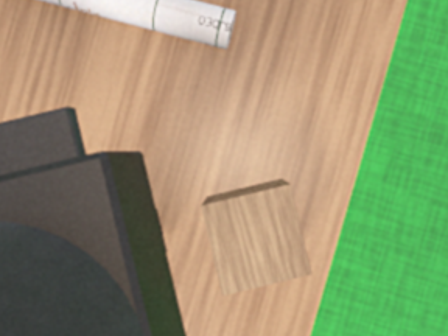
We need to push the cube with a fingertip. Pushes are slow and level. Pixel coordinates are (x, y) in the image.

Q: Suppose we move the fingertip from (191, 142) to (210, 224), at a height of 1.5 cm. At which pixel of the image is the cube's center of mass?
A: (254, 231)

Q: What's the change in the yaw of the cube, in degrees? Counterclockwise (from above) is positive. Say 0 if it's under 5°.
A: 32
